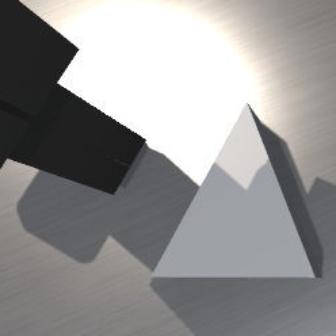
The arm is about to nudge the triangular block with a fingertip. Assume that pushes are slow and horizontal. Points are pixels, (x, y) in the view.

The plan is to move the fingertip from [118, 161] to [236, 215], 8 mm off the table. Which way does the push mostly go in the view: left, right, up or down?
right

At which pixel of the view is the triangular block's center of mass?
[246, 219]

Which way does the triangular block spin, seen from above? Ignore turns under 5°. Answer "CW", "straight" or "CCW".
straight
